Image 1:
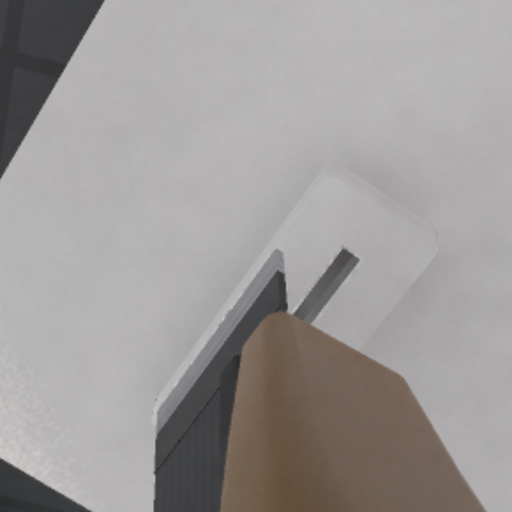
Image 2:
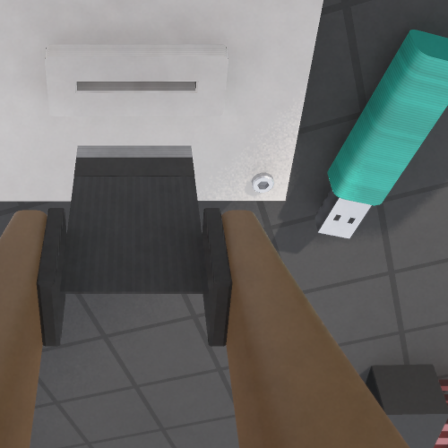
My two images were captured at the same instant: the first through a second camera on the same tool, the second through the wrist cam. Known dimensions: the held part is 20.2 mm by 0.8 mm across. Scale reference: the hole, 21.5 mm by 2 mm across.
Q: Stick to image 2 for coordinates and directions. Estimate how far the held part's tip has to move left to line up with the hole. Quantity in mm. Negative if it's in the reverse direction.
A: -0.5

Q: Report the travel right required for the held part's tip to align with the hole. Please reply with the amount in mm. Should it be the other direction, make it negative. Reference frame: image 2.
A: 0.5

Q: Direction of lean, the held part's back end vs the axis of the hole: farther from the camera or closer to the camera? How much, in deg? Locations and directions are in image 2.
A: 8° closer

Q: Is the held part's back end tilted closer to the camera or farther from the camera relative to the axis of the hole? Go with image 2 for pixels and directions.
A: Closer

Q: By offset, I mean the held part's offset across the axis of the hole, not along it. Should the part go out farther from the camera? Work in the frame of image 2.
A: No

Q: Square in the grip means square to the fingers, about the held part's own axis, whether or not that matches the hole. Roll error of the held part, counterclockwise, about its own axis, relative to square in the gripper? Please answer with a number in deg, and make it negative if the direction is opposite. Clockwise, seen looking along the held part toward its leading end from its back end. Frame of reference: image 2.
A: 0
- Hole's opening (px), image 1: (287, 339)
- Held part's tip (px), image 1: (217, 335)
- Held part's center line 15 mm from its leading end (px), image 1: (218, 427)
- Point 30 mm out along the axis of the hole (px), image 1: (260, 508)
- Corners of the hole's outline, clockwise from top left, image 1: (342, 249), (360, 260), (236, 422), (219, 412)
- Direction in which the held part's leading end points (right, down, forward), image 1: [0.00, -0.59, 0.81]
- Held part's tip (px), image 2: (134, 147)
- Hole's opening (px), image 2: (136, 87)
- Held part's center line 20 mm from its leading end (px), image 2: (134, 211)
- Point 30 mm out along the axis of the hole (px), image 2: (137, 198)
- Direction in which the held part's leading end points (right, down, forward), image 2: [0.00, -0.59, 0.81]
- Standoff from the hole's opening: 8.2 mm
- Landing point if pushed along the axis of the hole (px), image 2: (134, 119)
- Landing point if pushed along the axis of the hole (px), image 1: (227, 296)
